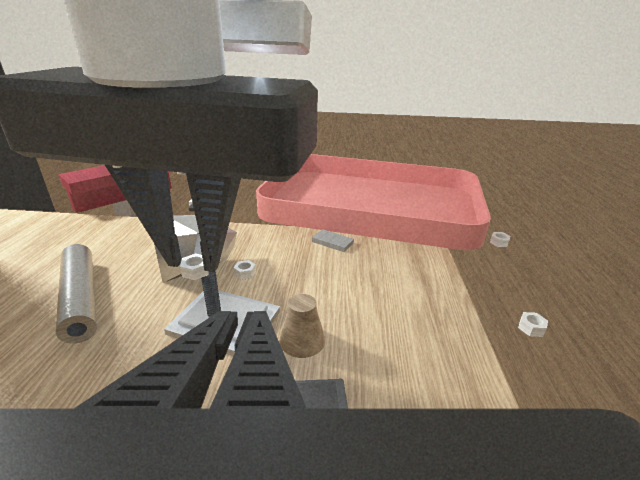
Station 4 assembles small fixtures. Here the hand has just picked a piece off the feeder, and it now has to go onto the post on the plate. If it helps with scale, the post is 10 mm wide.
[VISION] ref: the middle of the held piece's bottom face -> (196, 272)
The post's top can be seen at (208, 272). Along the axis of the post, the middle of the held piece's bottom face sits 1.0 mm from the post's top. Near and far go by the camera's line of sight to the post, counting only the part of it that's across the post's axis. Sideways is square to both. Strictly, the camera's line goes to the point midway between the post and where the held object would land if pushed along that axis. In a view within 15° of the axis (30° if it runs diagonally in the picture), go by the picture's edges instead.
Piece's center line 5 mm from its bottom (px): (195, 265)
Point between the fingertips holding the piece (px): (193, 266)
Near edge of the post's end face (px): (208, 276)
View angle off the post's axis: 56°
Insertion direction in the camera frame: [-0.02, 0.87, 0.50]
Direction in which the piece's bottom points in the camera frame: [-0.03, 0.86, 0.51]
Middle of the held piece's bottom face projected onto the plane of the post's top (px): (196, 273)
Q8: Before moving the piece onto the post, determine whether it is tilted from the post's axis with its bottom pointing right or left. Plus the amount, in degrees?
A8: 0°
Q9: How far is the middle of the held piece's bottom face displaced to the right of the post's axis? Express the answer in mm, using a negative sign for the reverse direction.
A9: -7.3
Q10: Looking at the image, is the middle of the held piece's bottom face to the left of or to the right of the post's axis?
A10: Left
